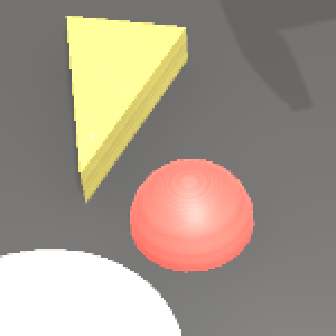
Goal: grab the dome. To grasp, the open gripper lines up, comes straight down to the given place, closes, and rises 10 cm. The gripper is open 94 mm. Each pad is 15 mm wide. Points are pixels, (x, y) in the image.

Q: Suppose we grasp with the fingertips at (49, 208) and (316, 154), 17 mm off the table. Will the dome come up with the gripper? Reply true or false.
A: false
